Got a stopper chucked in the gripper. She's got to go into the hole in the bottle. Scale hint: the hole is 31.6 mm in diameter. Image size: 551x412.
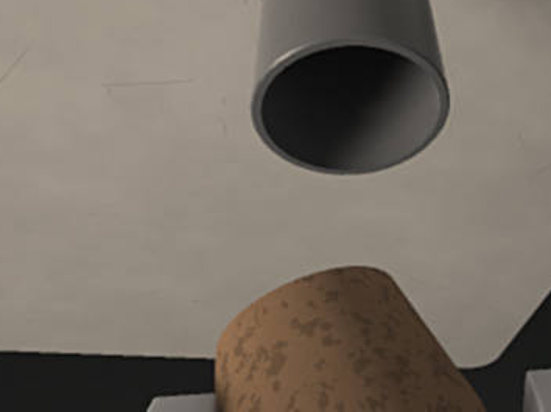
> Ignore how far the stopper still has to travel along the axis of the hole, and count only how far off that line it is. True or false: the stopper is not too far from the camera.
True
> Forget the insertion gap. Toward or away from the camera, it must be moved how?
Away from the camera
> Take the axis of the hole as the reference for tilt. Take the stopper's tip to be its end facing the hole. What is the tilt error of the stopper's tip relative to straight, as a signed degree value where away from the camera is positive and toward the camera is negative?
-1.6°
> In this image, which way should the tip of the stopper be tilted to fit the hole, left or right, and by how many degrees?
Right, 17.4 degrees
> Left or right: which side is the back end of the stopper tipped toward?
Right
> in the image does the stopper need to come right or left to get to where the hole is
right
